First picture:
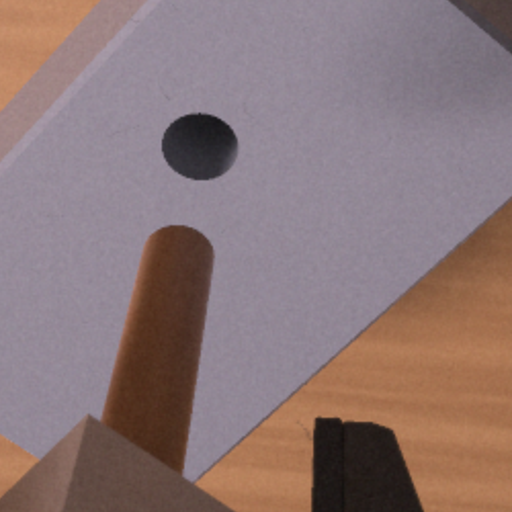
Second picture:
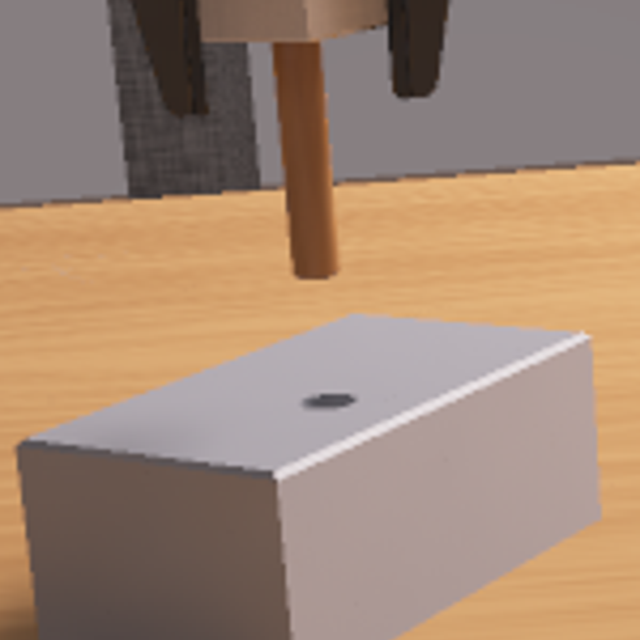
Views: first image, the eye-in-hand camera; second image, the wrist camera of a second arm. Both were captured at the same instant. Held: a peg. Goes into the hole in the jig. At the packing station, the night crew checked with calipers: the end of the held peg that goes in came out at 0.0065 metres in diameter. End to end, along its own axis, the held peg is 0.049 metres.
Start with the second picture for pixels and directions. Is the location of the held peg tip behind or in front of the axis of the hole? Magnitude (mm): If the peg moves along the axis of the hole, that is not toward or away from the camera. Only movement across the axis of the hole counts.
behind, 0.3 mm
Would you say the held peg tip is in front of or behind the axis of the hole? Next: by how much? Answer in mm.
behind, 0.3 mm
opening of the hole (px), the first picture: x=200, y=147
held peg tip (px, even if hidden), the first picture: x=179, y=251
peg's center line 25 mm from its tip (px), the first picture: x=135, y=472
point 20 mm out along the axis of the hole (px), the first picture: x=176, y=265
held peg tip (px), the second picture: x=316, y=276
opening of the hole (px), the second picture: x=327, y=401
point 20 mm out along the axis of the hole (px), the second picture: x=315, y=259
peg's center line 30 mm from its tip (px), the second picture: x=297, y=54
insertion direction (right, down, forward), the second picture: [0.07, 0.96, 0.28]
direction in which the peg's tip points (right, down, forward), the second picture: [0.07, 0.96, 0.28]
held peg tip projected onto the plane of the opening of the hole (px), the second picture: x=327, y=401
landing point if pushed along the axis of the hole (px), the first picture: x=199, y=149
